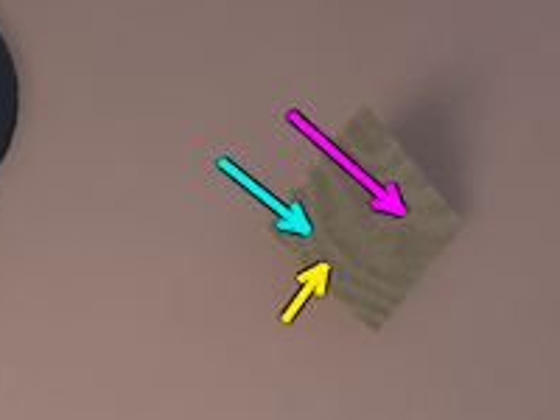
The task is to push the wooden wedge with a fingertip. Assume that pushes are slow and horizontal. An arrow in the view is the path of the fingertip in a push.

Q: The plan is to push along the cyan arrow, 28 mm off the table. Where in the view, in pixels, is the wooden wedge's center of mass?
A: (353, 217)

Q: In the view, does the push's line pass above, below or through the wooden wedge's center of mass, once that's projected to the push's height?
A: Below it

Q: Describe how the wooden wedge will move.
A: It slides, and turns counterclockwise by about 35° (seen from above).
